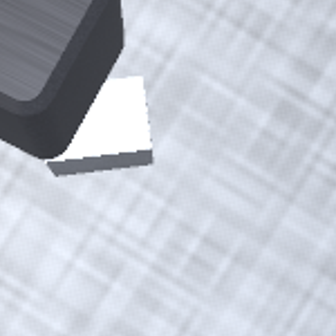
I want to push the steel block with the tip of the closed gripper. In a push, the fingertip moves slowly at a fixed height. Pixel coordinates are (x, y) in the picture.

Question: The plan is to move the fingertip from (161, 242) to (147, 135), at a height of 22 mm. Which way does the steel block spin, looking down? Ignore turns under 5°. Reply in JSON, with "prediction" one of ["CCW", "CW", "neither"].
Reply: {"prediction": "CCW"}
